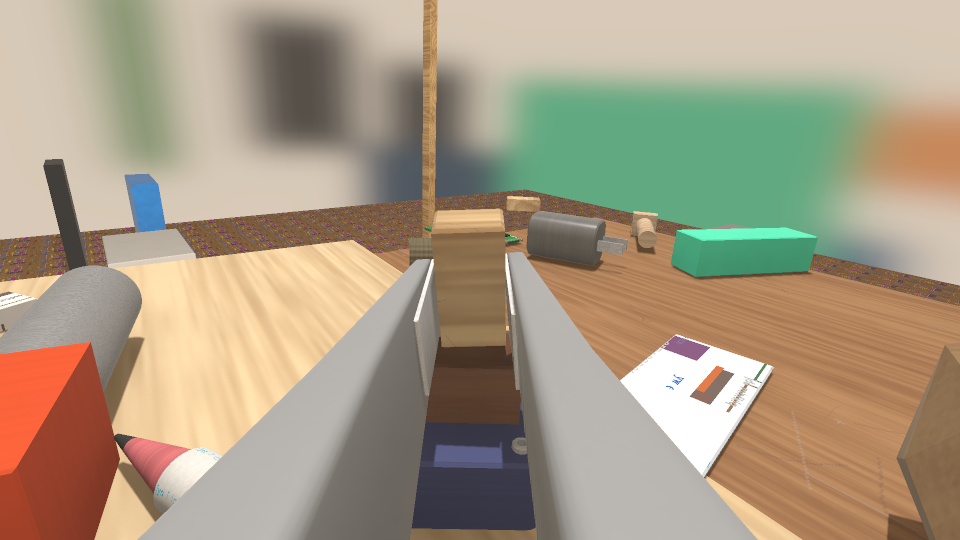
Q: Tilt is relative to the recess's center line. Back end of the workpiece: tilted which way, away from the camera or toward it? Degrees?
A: Toward the camera, 12°
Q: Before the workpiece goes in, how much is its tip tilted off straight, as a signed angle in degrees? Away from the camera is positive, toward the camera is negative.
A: +12°
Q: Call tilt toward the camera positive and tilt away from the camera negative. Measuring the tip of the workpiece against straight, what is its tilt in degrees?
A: -12°
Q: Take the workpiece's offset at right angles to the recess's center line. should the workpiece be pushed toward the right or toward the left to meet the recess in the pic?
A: toward the left
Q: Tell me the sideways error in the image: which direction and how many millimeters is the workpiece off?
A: Right, 1.2 mm
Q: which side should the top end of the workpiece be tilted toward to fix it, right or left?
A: right
